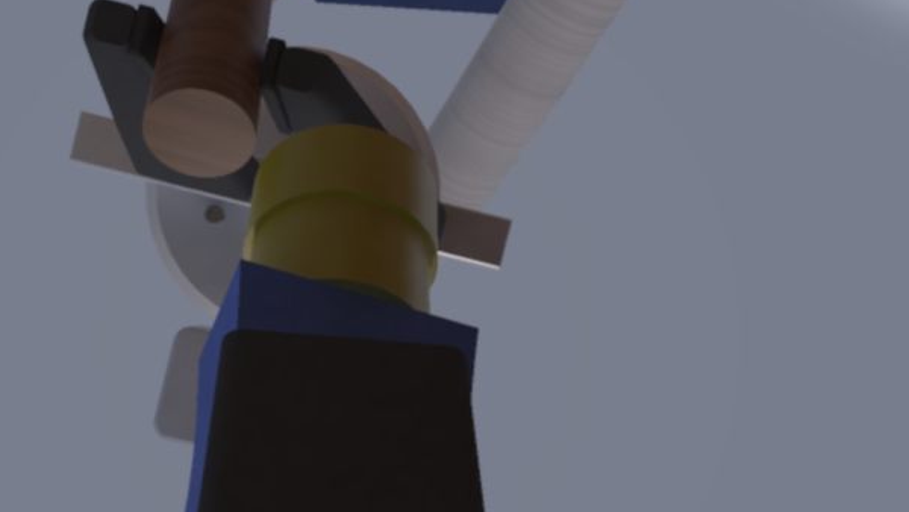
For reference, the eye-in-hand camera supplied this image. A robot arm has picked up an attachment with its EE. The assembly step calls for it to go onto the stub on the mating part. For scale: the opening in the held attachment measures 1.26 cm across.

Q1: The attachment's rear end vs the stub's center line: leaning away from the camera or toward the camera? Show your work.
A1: If it were straight, the attachment would be seen about 44° from end-on
It's seen about 42° from end-on
Its rear end leans 44 - 42 = 2° toward the camera, so its leading end points away from the camera
Answer: Toward
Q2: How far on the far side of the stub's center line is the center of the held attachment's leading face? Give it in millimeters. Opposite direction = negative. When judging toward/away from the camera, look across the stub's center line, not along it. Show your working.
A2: Leading end at (345, 196), stub at (199, 135)
Gap along the axis ≈ 6.1 mm
Pushed straight on, it lands at (346, 156)
Its miss has a component of 3.5 px away from the camera
Scale that way ≈ 7.37 px/mm
Offset = 3.5 / 7.37 = 0.5 mm
Answer: 0.5
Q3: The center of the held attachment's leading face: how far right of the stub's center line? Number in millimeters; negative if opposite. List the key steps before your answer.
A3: Leading end at (345, 196), stub at (199, 135)
Gap along the axis ≈ 6.1 mm
Pushed straight on, it lands at (346, 156)
Its miss has a component of 148.4 px right
Scale that way ≈ 9.63 px/mm
Offset = 148.4 / 9.63 = 15.4 mm
Answer: 15.4
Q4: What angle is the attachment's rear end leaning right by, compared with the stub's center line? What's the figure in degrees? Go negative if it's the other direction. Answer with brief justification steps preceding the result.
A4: Leading end at (345, 196)
10 mm back along its center line: (340, 267)
If it were straight, that would be at (343, 270)
The difference has a component of 3.9 px left
At about 10.53 px/mm, that's 3.9 / 10.53 = 0.4 mm
Its rear end leans asin(0.4 / 10) = 2° that way, so its leading end points right
Answer: -2
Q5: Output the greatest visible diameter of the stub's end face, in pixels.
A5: 115 px
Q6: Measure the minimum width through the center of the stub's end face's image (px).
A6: 86 px
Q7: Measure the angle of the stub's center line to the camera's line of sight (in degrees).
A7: 41°
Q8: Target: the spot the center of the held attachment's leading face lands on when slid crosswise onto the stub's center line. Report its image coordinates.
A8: (192, 175)
